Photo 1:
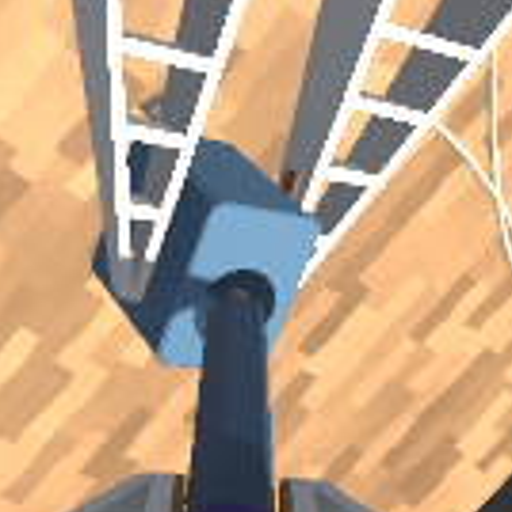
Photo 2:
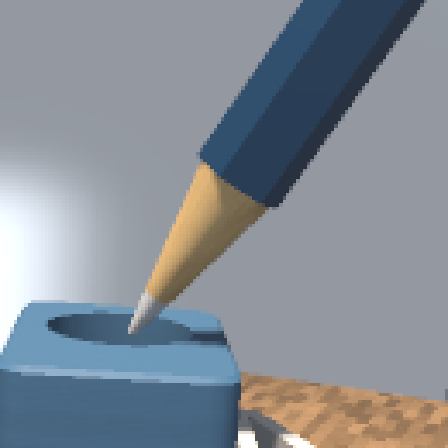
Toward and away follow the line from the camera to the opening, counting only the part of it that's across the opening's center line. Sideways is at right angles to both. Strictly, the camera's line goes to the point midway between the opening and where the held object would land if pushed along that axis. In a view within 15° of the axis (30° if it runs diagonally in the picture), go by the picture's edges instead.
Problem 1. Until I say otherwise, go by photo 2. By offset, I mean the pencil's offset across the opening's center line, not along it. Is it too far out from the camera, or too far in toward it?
Too far in toward the camera, 4.2 mm.
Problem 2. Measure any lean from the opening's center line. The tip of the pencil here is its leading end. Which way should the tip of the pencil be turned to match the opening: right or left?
Right
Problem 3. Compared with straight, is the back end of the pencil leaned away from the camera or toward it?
Toward the camera
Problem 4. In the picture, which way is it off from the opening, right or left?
right
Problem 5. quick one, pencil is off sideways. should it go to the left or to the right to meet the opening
to the left
